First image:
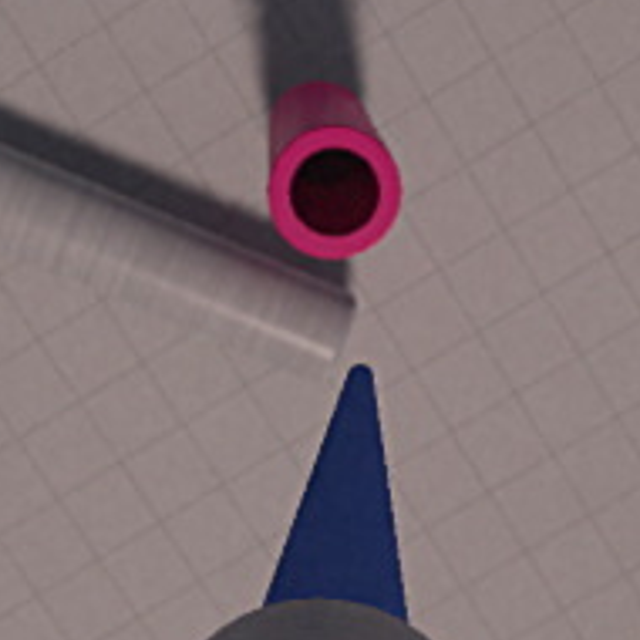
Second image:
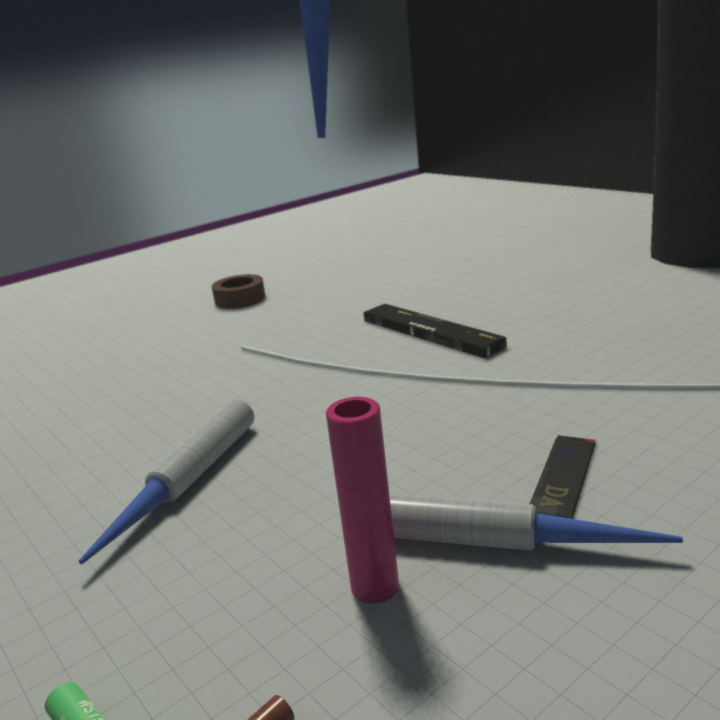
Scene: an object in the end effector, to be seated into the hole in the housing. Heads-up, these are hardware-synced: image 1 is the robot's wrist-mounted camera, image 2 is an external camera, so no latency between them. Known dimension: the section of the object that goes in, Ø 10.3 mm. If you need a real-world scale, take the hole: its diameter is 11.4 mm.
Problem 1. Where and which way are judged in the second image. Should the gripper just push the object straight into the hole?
No. Tilt the object's tail end 4.6° left and 8.2° toward the camera, pivoting on its tip. Shift the object 0.7 mm left and 3.0 mm toward the camera. Then guide it straight in.
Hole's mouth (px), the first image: (334, 192)
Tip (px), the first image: (360, 375)
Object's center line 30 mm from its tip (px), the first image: (341, 559)
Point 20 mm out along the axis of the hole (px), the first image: (341, 217)
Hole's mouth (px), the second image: (352, 408)
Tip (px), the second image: (321, 138)
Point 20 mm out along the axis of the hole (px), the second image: (345, 348)
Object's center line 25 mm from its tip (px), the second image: (316, 35)
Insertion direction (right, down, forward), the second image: [0.11, 0.91, 0.40]
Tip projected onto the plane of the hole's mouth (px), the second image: (354, 403)
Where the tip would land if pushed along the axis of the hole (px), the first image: (326, 216)
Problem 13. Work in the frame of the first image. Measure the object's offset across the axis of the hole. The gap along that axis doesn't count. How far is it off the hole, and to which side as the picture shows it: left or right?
0.9 mm to the left
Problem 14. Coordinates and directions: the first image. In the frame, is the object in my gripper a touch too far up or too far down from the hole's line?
down
